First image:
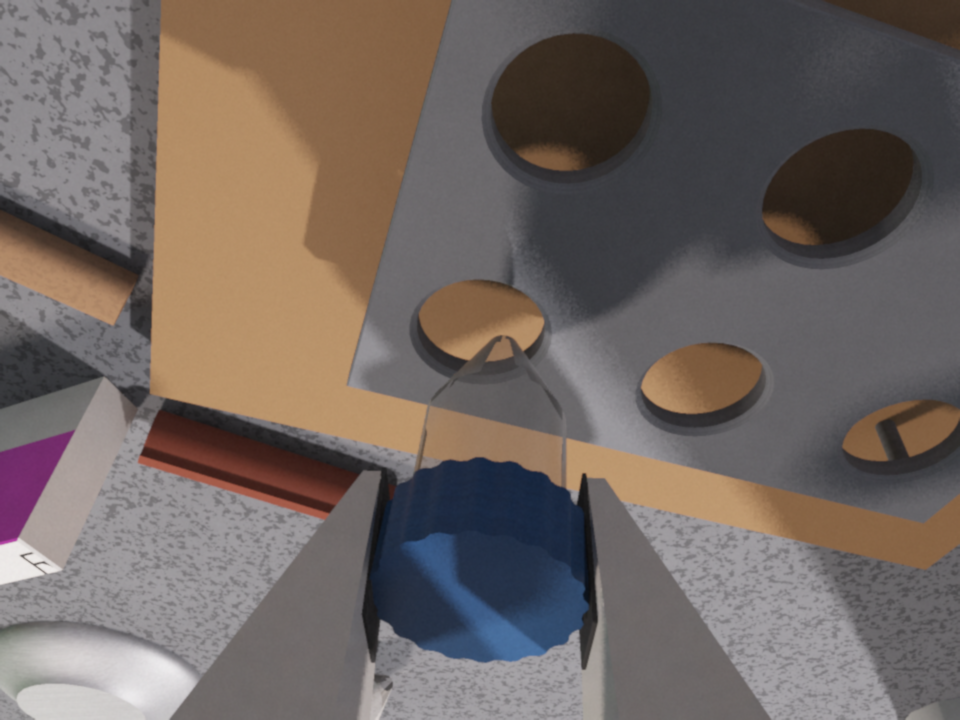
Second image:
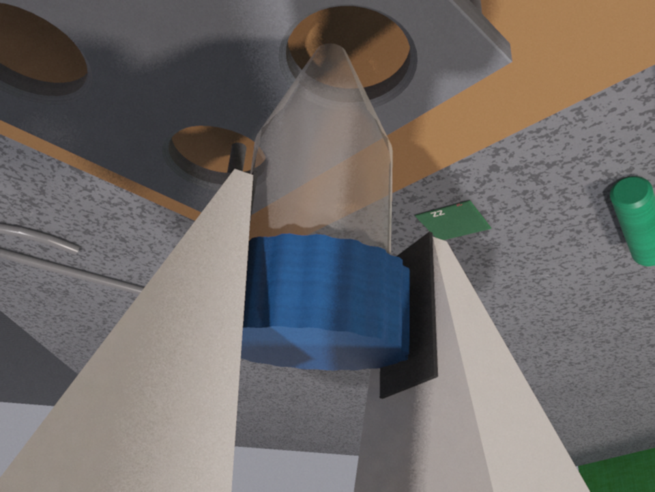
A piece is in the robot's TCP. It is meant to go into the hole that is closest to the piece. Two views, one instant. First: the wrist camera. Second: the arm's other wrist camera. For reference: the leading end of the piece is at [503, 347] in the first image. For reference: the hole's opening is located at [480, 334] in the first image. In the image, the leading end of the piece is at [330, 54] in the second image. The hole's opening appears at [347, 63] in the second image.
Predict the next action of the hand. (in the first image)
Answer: Swing the piece's rear end 2° right and 5° away from the camera, pivoting on its tip. Shift the piece 4.8 mm left and 1.8 mm toward the camera. Then guide it straight in.
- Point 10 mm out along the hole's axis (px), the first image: [478, 368]
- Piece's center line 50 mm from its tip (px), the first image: [483, 543]
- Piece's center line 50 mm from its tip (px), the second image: [313, 288]
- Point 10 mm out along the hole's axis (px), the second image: [345, 99]
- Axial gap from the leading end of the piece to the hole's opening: 1.7 mm
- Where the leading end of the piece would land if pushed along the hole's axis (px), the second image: [331, 48]
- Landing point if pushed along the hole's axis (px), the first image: [503, 342]
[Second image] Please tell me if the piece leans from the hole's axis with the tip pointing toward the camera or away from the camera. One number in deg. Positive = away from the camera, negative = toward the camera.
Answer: -6
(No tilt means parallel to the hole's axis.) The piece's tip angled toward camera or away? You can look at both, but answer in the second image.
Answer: toward
